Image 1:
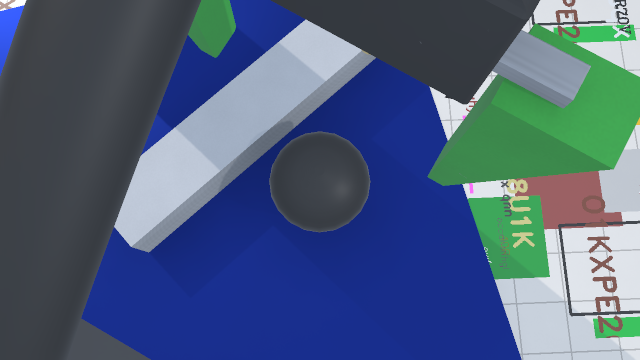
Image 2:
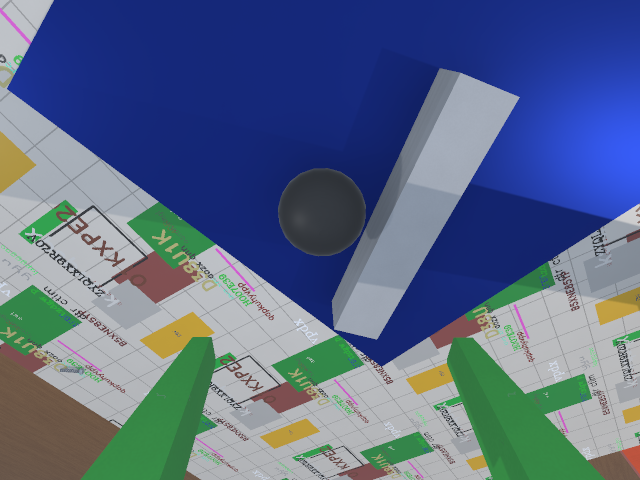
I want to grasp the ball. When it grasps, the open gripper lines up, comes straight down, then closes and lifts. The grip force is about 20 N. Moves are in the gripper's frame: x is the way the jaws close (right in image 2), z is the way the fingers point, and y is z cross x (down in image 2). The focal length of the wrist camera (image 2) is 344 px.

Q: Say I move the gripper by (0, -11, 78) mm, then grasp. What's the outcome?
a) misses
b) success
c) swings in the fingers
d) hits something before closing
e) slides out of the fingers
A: e

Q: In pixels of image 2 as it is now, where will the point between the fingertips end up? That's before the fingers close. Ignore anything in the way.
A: (325, 226)
